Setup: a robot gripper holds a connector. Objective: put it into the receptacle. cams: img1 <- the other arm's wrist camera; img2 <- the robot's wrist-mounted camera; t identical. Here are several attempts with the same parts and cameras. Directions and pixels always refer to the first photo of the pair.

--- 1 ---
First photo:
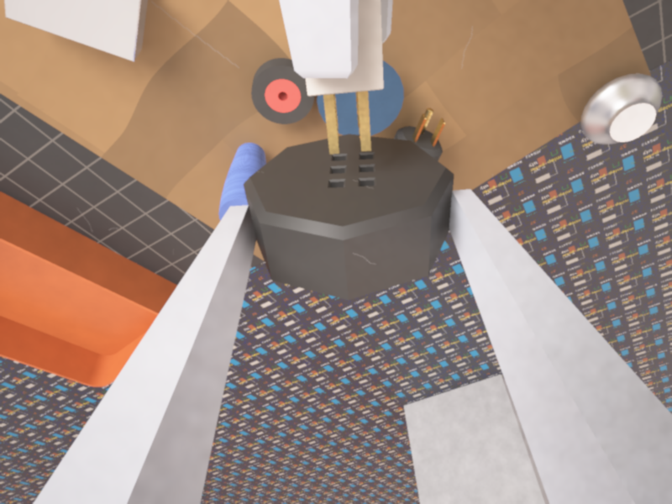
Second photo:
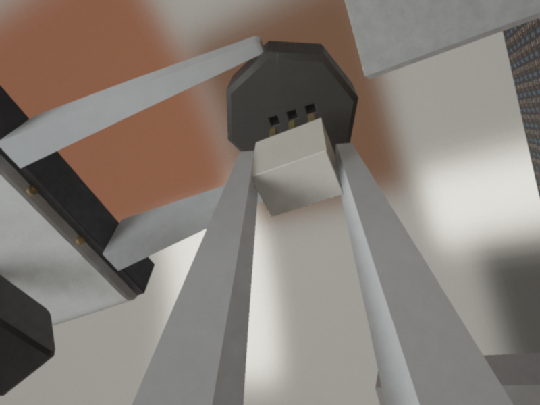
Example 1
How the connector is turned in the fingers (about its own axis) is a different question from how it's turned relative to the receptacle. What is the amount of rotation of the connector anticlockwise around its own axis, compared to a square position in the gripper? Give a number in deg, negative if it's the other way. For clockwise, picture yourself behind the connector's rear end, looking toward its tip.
18

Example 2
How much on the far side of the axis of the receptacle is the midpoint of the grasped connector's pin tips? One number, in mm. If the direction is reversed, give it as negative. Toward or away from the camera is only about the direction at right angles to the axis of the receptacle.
0

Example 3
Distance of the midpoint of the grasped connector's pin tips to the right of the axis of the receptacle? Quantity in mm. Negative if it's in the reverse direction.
0
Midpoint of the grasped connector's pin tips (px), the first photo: (349, 138)
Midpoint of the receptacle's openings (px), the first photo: (352, 168)

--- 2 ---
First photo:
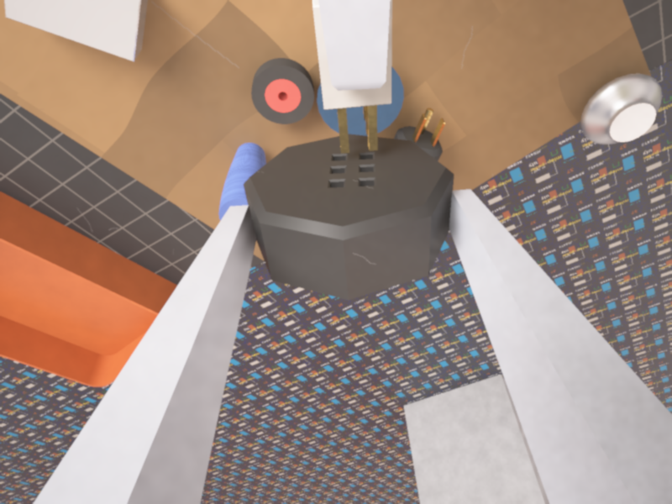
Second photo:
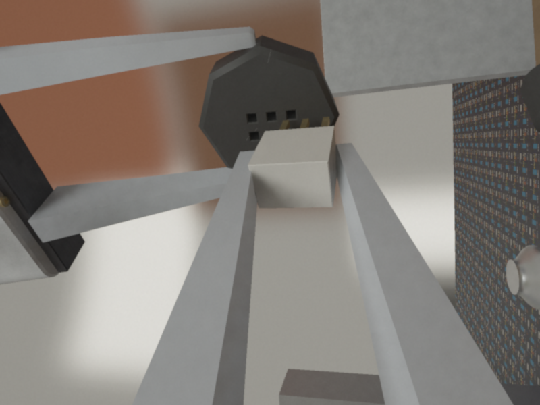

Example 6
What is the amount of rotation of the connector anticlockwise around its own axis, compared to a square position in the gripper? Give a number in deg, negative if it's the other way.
5

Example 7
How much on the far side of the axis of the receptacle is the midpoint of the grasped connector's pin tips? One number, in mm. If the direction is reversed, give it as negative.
14

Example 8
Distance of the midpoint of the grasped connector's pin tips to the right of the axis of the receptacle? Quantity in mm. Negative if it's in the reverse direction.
2
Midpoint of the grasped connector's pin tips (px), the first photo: (356, 133)
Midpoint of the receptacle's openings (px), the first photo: (352, 168)

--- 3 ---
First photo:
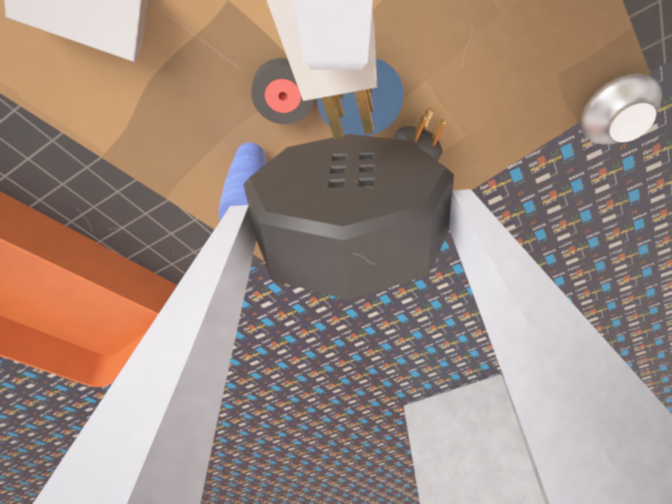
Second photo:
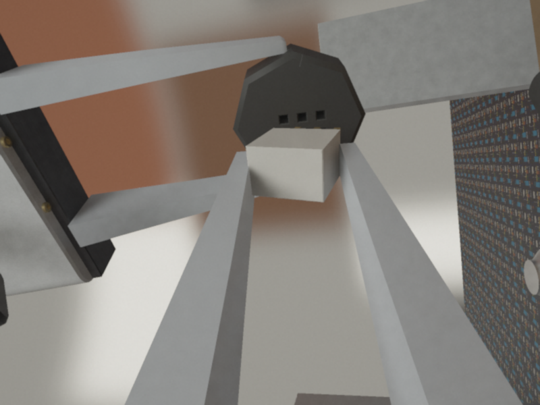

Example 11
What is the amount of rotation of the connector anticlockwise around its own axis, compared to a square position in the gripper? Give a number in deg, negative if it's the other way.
-1

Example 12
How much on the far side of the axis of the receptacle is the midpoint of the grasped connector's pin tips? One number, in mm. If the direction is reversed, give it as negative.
5

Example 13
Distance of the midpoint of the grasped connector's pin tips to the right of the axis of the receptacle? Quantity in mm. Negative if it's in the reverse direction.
1
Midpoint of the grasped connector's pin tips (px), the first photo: (353, 112)
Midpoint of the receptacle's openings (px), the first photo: (352, 168)

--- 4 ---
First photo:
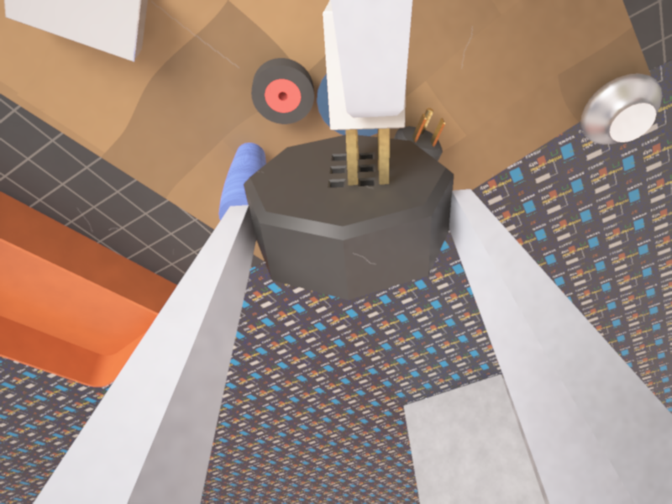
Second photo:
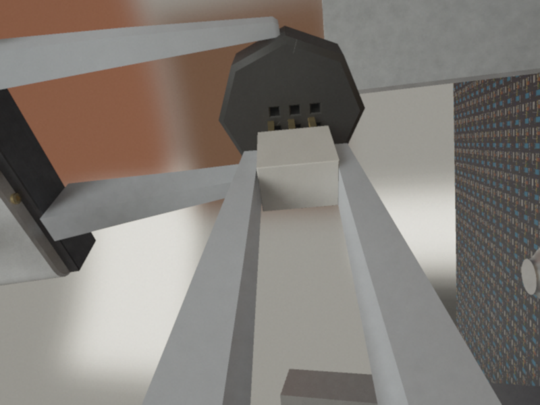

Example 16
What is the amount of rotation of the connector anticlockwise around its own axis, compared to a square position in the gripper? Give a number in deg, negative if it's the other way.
0

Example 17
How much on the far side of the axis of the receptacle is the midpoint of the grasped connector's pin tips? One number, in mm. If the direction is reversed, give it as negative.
-2

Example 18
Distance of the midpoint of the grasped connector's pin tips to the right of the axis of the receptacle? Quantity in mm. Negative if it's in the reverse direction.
4
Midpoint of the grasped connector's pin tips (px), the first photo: (368, 169)
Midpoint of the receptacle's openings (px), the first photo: (352, 168)

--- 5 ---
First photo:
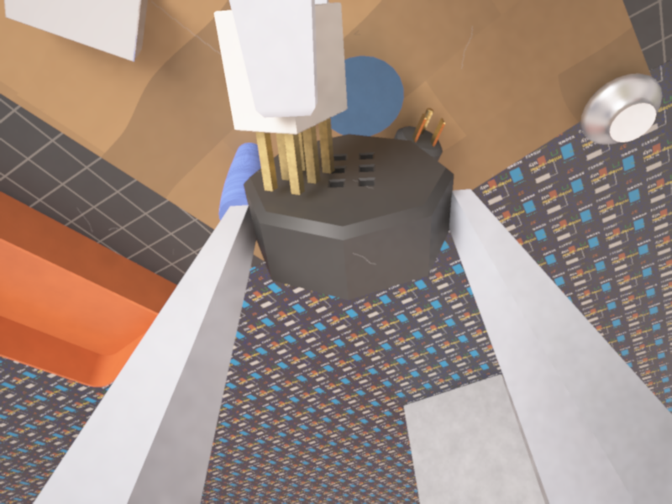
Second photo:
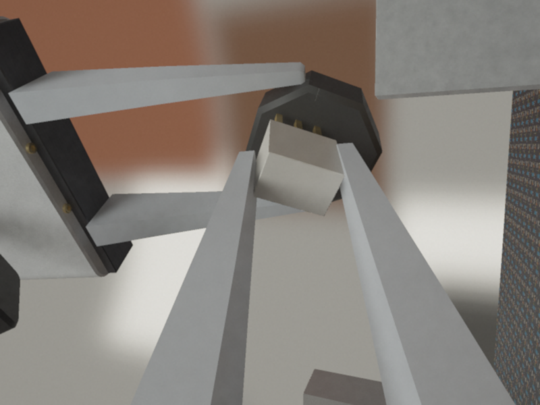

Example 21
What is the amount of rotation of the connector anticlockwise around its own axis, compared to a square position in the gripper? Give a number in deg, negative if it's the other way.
-24

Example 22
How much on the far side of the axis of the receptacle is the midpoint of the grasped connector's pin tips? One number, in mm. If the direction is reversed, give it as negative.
-7

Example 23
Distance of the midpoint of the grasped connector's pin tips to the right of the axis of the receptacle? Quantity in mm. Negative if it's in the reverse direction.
-14
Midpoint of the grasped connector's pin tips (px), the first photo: (301, 179)
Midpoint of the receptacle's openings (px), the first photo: (352, 168)

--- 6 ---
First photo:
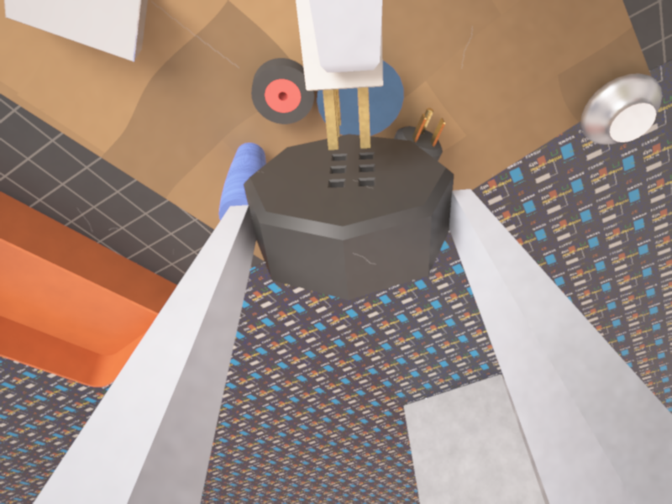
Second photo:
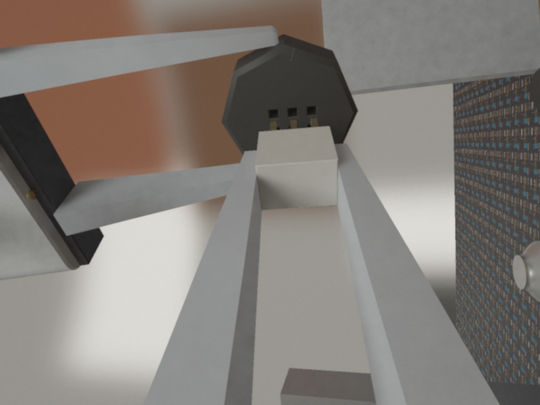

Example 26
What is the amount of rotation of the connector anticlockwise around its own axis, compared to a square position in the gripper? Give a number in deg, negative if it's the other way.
0

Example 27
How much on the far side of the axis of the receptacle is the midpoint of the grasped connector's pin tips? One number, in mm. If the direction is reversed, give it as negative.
0

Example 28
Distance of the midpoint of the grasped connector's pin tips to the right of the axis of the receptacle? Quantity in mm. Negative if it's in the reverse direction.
0
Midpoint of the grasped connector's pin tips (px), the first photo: (350, 134)
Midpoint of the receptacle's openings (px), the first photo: (352, 168)
